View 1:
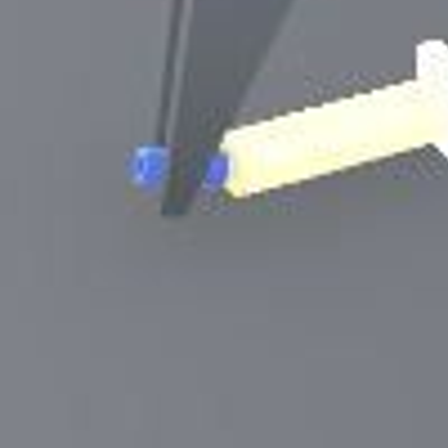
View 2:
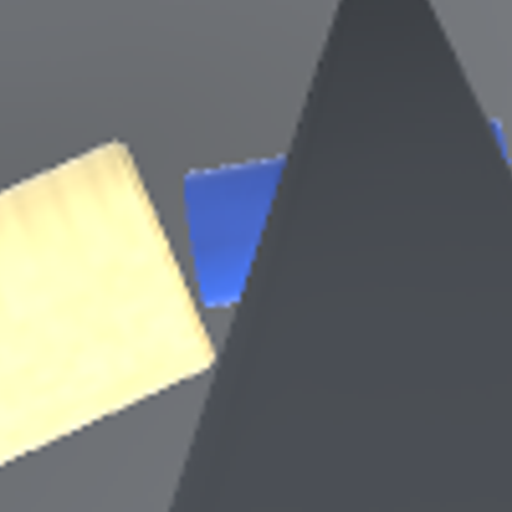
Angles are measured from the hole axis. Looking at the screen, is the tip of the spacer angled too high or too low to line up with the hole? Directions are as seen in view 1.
Too low
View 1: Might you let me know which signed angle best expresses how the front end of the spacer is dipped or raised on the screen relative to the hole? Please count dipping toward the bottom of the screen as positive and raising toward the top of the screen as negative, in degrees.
+15°
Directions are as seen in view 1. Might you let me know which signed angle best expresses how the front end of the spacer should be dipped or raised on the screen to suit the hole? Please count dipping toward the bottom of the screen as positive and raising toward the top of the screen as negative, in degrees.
-15°
